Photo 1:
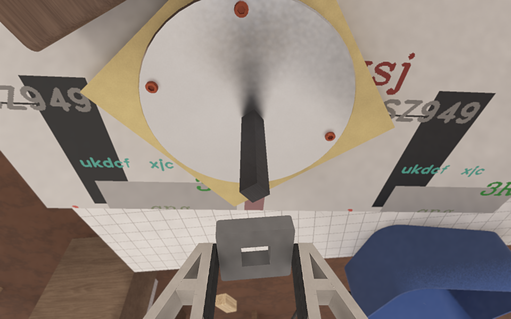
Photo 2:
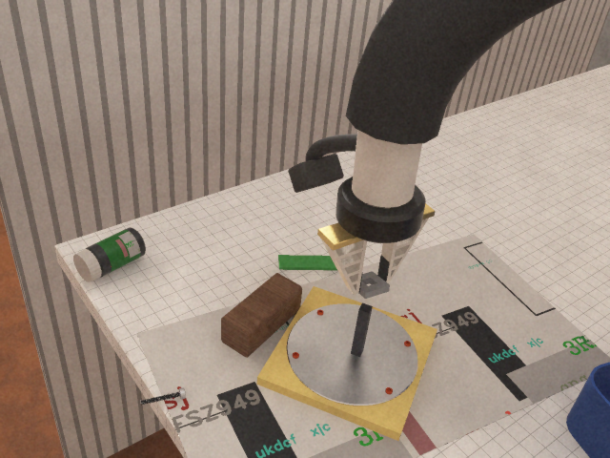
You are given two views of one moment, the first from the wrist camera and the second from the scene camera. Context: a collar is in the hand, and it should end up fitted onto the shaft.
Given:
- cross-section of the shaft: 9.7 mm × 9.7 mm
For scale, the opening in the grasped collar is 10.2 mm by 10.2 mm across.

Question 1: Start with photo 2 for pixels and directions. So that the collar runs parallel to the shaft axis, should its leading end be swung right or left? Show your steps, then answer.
Leading end at [368, 287]
10 mm back along its center line: [369, 278]
If it were straight, that would be at [370, 279]
The difference has a component of 0.8 px left
At about 1.17 px/mm, that's 0.8 / 1.17 = 0.7 mm
Its back end leans asin(0.7 / 10) = 4° that way, so its leading end points right
So: Left

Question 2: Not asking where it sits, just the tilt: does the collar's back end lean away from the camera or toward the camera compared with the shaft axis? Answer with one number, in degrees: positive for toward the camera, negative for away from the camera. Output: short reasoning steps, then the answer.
Leading end at [368, 287]
10 mm back along its center line: [369, 278]
If it were straight, that would be at [370, 279]
The difference has a component of 1.3 px away from the camera
At about 0.76 px/mm, that's 1.3 / 0.76 = 1.7 mm
Its back end leans asin(1.7 / 10) = 10° that way, so its leading end points toward the camera
So: -10

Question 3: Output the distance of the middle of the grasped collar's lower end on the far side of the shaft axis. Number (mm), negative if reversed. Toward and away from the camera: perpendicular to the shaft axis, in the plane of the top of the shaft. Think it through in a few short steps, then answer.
Photo 2: leading end at [368, 287], shaft at [365, 307]
Photo 1: leading end at [254, 242], shaft at [254, 193]
Let g be the gap along the axis, d the offset away from photo 2's camera, and s the offset to the right in photo 2
s ≈ -1.0 mm
In photo 2 it looks 17.5 mm out along the axis: 0.72 g + 0.69 d = 17.5
In photo 1 it looks 18.0 mm out along the axis: 0.77 g - 0.46 d + 0.44 s = 18.0
Solving: g = 24.1 mm, d = 0.2 mm
So: 0.2

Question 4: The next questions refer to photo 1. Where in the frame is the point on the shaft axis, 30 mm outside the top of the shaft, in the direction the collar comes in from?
[256, 258]

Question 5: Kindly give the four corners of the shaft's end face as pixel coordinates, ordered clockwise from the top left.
[239, 192], [257, 182], [270, 194], [252, 202]

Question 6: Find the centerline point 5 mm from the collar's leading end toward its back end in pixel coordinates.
[255, 253]

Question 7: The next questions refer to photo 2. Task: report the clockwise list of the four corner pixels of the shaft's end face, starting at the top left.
[362, 302], [372, 306], [369, 313], [358, 309]

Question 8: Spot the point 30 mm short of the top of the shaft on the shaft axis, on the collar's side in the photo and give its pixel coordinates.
[370, 283]

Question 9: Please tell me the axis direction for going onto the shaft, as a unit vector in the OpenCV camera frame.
[-0.08, 0.79, 0.61]

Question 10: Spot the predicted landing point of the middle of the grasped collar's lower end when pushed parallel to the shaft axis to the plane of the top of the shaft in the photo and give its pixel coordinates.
[364, 307]

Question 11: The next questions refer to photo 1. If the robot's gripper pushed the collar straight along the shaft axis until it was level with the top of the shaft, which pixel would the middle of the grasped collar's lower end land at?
[253, 192]

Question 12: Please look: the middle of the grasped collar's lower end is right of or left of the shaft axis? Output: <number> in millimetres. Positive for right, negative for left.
-0.6
